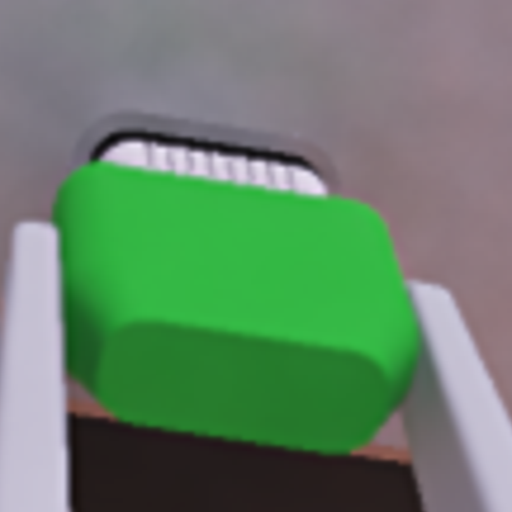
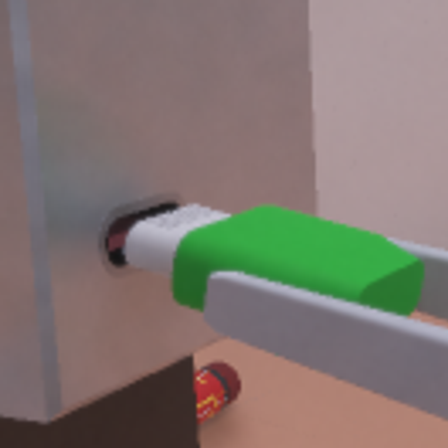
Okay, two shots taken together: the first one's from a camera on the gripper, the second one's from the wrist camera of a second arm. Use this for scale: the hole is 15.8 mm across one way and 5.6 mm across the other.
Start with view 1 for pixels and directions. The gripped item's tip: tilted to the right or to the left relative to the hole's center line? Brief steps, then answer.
Tip at x=210, y=189
20 mm back along its center line: x=232, y=321
If it were straight, that would be at x=248, y=257
The difference has a component of 15.0 px to the left
At about 17.08 px/mm, that's 15.0 / 17.08 = 0.9 mm
Its back end leans asin(0.9 / 20) = 3° that way, so its tip points to the right
Answer: right
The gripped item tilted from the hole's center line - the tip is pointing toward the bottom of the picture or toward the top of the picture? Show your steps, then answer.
Tip at x=210, y=189
20 mm back along its center line: x=232, y=321
If it were straight, that would be at x=248, y=257
The difference has a component of 65.5 px toward the bottom of the picture
At about 16.86 px/mm, that's 65.5 / 16.86 = 3.9 mm
Its back end leans asin(3.9 / 20) = 11° that way, so its tip points toward the top of the picture
Answer: up
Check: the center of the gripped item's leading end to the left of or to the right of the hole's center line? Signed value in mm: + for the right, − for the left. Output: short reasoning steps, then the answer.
Tip at x=210, y=189, hole at x=205, y=182
Gap along the axis ≈ 2.2 mm
Pushed straight in, it lands at x=206, y=183
Its miss has a component of 1.0 px to the right
Scale that way ≈ 15.1 px/mm
Offset = 1.0 / 15.1 = 0.1 mm
Answer: 0.1
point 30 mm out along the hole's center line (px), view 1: x=264, y=287
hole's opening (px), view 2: x=145, y=233
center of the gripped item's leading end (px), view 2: x=162, y=234
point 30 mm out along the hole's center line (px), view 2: x=387, y=246
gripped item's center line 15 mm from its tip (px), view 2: x=276, y=267
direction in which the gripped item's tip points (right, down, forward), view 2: [-0.81, -0.28, 0.51]
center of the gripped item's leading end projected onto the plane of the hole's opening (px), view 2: x=146, y=233
